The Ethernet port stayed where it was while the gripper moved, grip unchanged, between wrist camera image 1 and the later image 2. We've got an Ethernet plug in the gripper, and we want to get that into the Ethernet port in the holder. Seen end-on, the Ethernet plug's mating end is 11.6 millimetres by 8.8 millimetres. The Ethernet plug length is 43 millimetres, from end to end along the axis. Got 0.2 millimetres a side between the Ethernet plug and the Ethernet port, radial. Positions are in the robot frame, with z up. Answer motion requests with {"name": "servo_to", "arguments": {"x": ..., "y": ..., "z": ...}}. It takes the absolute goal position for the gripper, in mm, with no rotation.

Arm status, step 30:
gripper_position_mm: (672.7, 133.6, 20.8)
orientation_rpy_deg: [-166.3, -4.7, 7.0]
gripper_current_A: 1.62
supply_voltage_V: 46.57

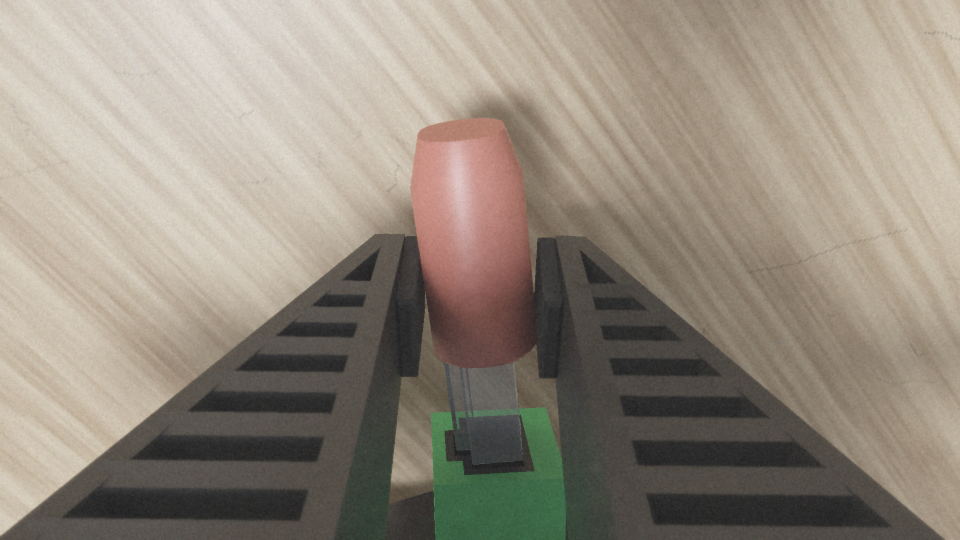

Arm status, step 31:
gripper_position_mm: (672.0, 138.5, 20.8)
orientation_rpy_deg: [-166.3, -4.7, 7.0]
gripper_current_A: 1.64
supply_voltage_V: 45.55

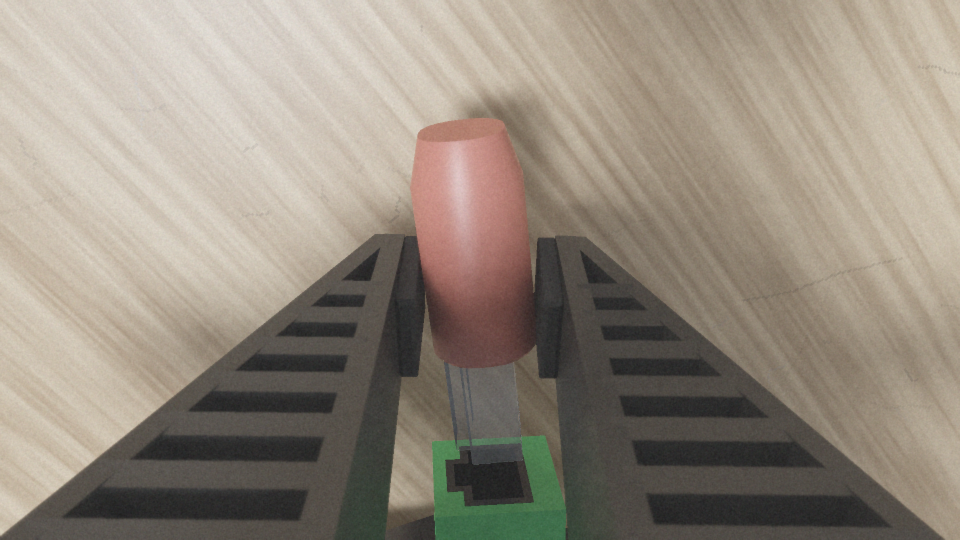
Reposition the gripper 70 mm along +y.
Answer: {"name": "servo_to", "arguments": {"x": 672.0, "y": 208.5, "z": 20.8}}
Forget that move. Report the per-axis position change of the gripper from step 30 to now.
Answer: (-0.7, 4.9, 0.0)
